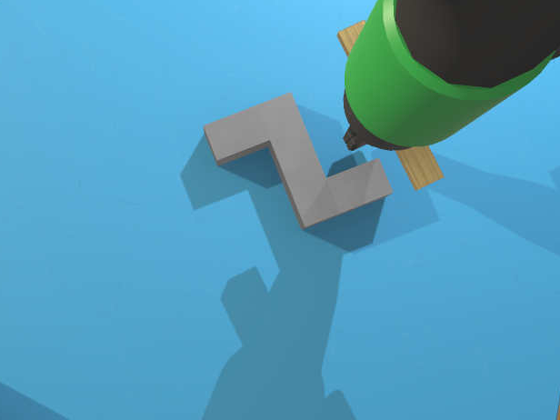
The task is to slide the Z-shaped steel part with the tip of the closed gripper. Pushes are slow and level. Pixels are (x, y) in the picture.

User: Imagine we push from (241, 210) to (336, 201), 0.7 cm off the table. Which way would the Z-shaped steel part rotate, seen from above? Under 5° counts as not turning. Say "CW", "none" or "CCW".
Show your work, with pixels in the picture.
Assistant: In the picture, it goes mostly right.
The center of mass is at (296, 162).
The push's line passes below the center of mass.
Pushing right, below the center of mass, turns it counterclockwise.
Answer: CCW
